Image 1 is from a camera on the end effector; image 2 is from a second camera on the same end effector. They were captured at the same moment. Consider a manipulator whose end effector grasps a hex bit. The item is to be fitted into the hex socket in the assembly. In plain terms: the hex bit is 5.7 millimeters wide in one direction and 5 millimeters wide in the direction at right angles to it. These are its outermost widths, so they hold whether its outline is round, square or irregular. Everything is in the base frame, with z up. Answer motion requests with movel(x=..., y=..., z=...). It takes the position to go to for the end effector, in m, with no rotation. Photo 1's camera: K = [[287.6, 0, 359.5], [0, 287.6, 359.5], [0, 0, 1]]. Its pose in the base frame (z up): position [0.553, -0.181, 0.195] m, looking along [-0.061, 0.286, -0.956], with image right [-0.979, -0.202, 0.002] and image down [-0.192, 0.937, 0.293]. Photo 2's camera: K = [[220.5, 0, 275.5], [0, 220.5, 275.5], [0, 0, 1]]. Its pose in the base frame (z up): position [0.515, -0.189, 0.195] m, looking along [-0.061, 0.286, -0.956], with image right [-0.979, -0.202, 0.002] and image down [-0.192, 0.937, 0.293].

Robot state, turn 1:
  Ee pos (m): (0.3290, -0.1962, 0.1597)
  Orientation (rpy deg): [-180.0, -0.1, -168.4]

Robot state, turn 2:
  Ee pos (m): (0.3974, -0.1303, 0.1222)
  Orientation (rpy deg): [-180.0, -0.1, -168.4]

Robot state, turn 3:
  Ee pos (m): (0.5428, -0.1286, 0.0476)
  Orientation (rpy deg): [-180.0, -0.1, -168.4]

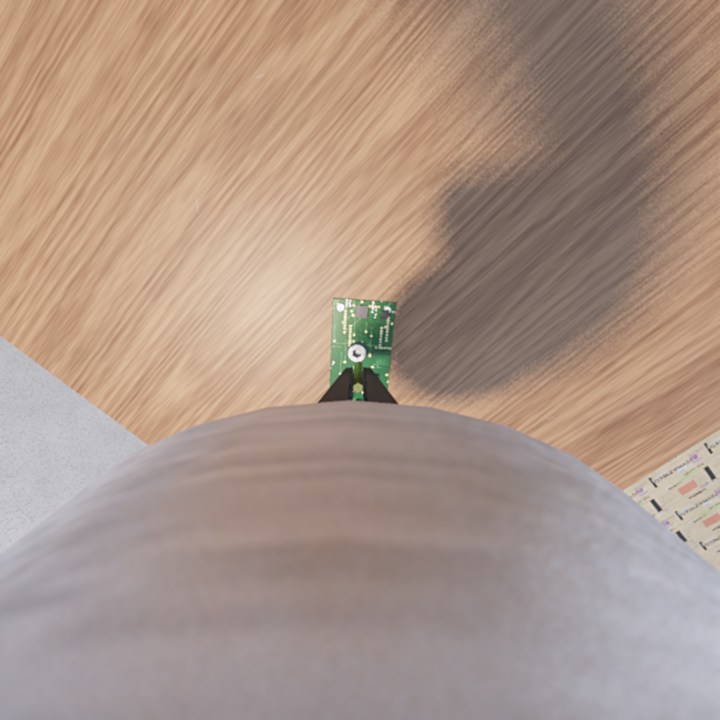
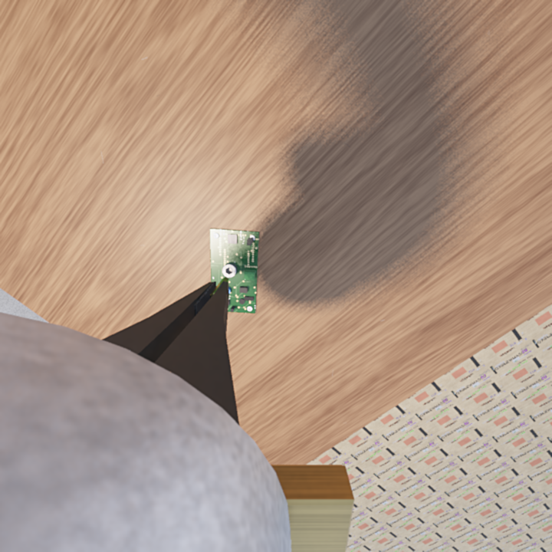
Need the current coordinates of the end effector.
(0.5428, -0.1286, 0.0476)
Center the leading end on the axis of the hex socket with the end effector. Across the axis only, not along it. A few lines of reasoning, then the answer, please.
Now at (0.5428, -0.1286, 0.0476)
Move by (0.0015, -0.0020, 0.0000)
x: 0.5428 + 0.0015 = 0.5443
y: -0.1286 - 0.0020 = -0.1306
z: 0.0476 + 0.0000 = 0.0476
Answer: movel(x=0.5443, y=-0.1306, z=0.0476)
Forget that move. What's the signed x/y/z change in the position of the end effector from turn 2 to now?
(0.1454, 0.0017, -0.0746)
